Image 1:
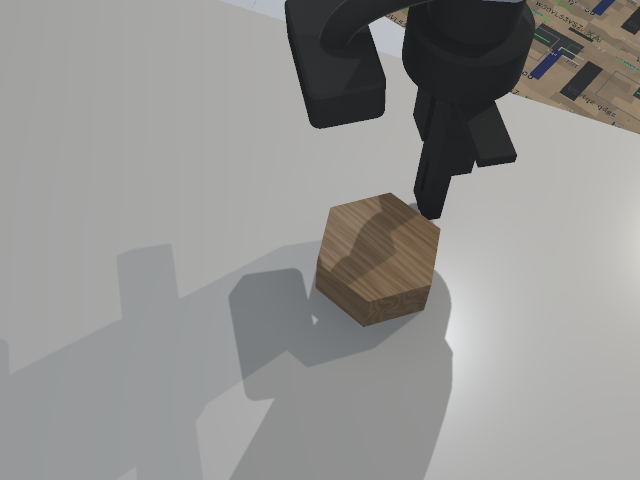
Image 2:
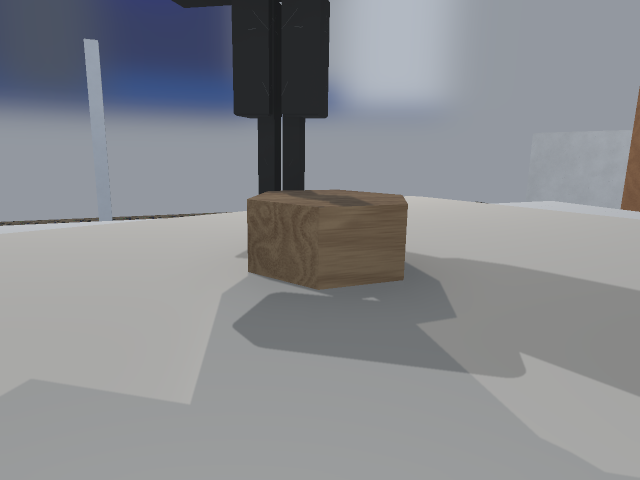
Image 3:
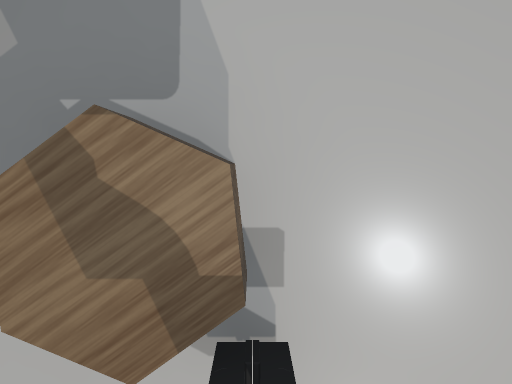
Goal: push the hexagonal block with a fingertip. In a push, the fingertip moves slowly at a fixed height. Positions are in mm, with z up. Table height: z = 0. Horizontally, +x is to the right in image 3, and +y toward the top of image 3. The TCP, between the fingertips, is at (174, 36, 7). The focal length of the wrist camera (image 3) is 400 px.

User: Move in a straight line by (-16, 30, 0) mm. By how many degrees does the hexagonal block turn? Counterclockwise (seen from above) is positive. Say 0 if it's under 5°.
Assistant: 6

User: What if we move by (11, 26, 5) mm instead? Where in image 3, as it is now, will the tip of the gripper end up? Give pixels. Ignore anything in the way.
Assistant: (287, 281)

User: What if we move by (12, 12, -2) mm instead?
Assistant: (290, 317)
